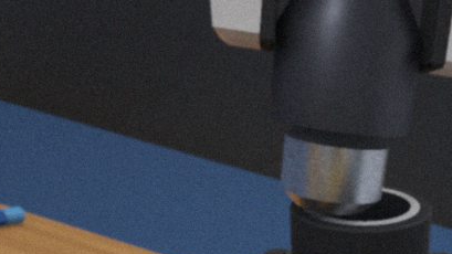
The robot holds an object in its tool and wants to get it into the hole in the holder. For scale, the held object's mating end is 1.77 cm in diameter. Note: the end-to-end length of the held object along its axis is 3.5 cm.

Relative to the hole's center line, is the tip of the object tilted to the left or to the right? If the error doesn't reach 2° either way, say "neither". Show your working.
Tip at (329, 204)
30 mm back along its center line: (351, 19)
If it were straight, that would be at (329, 17)
The difference has a component of 22.4 px to the right
At about 6.45 px/mm, that's 22.4 / 6.45 = 3.5 mm
Its rear end leans asin(3.5 / 30) = 7° that way, so its tip points to the left
So: left
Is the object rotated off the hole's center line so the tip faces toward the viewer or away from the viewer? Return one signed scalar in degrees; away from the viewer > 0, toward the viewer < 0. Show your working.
If it were straight, the object would be seen about 71° from end-on
It's seen about 76° from end-on
Its rear end leans 76 - 71 = 5° away from the viewer, so its tip points toward the viewer
So: -5
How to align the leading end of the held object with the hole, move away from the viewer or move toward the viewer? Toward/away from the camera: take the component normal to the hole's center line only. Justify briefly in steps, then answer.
Tip at (329, 204), hole at (361, 204)
Gap along the axis ≈ 1.0 mm
Pushed straight in, it lands at (329, 210)
Its miss has a component of 6.6 px toward the viewer
Scale that way ≈ 1.85 px/mm
Offset = 6.6 / 1.85 = 3.6 mm
So: away
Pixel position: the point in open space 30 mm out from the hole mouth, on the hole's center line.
(365, 23)
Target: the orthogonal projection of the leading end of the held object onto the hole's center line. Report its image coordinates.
(361, 198)
